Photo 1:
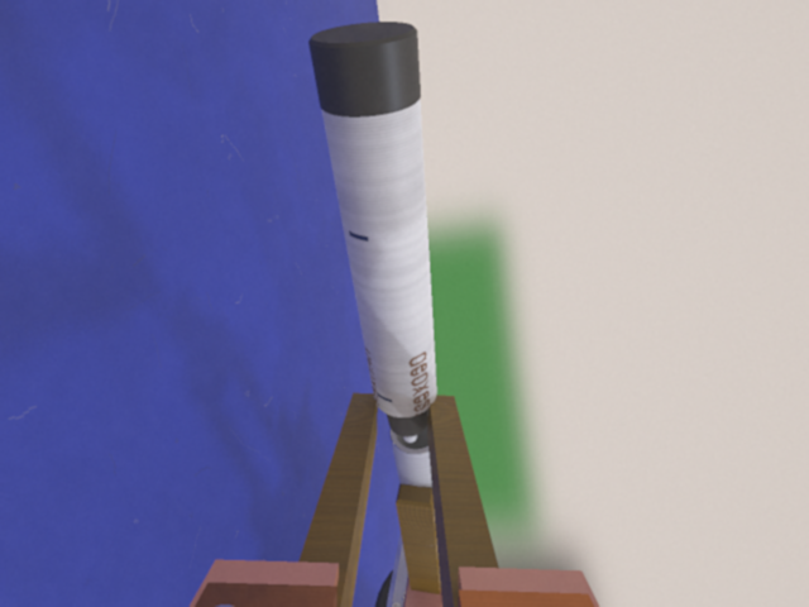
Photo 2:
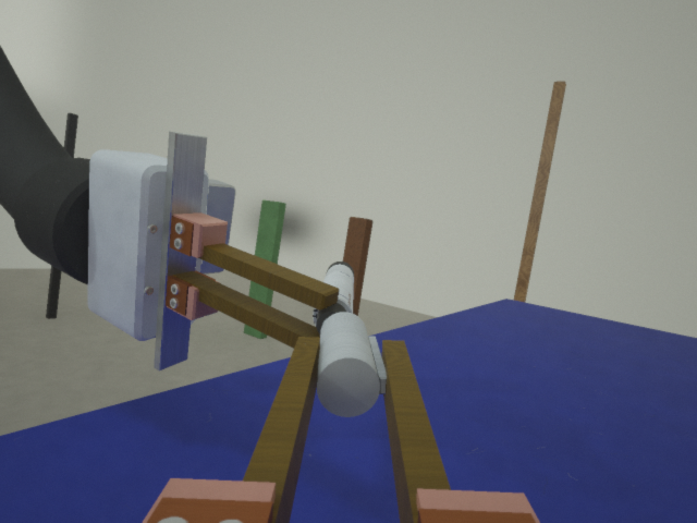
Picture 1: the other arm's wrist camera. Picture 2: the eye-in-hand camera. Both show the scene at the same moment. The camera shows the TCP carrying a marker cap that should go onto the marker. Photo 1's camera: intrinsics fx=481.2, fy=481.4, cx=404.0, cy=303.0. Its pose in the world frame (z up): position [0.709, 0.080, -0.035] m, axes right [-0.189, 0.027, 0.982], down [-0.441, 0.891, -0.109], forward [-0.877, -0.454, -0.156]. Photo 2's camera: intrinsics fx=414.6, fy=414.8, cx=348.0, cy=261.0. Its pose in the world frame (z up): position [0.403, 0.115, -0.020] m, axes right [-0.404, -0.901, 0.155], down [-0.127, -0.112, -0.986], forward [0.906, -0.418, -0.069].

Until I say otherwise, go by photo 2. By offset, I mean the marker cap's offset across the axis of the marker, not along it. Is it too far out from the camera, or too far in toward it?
Too far in toward the camera, 2 mm.

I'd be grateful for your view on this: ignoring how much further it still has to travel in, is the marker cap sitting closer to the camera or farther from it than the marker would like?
closer

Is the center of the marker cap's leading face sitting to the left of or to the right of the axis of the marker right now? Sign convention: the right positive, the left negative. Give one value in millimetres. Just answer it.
6

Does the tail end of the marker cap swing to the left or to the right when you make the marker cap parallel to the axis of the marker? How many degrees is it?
left, 3°
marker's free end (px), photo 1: [410, 436]
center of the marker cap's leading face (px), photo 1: [416, 429]
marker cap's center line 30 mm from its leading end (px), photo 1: [422, 474]
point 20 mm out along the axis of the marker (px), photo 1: [414, 471]
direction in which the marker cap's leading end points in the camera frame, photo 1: [-0.09, -0.74, -0.67]
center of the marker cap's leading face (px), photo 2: [343, 334]
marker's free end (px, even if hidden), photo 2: [329, 332]
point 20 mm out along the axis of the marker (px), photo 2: [325, 351]
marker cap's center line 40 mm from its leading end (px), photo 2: [347, 379]
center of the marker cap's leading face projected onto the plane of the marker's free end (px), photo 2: [344, 330]
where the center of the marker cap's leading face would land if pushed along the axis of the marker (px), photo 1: [416, 422]
